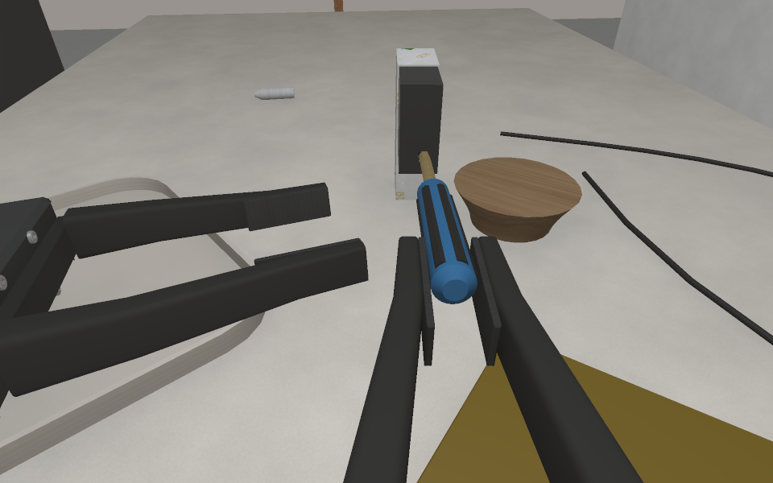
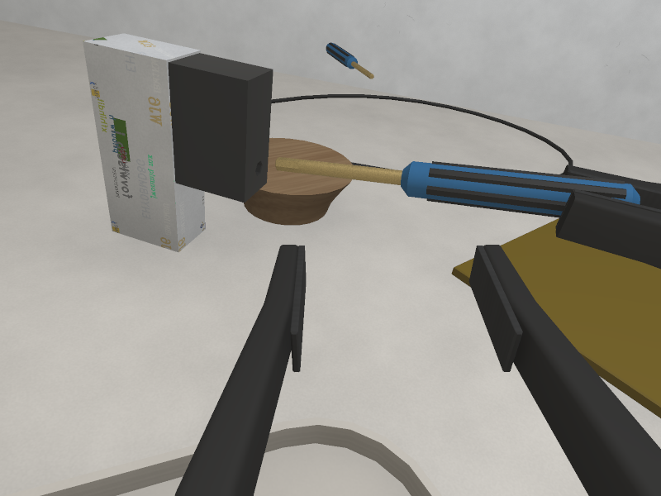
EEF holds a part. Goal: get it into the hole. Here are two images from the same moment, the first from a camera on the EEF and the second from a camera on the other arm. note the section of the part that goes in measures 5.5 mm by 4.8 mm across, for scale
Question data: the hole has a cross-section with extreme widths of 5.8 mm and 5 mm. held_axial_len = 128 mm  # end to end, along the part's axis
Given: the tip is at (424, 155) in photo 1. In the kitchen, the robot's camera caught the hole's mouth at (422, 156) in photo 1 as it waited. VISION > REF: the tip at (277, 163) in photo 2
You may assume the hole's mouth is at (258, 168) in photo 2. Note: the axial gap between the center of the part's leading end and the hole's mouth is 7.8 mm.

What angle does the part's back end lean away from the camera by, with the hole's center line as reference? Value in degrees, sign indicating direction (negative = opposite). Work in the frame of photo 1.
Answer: -8
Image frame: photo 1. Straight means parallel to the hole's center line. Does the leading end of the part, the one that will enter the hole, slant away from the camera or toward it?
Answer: away
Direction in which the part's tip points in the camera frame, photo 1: [0.00, -0.45, 0.90]
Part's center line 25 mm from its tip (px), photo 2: (336, 170)
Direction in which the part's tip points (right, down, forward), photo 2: [-0.95, -0.16, 0.28]
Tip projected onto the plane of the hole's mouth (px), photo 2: (259, 158)
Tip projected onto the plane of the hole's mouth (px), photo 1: (423, 149)
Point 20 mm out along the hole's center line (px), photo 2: (304, 180)
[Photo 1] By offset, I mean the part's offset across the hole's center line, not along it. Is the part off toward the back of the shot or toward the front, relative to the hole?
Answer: Toward the front
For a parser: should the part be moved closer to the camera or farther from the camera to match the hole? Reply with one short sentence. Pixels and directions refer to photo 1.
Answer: It should be moved farther from the camera.
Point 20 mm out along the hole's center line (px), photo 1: (424, 173)
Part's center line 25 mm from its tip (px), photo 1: (427, 171)
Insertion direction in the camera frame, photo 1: [0.00, -0.57, 0.82]
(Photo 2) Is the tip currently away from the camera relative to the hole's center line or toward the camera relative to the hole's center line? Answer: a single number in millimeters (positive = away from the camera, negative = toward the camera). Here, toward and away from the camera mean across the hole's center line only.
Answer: -1.4
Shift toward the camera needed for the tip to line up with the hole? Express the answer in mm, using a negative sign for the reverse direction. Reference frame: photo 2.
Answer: -1.4
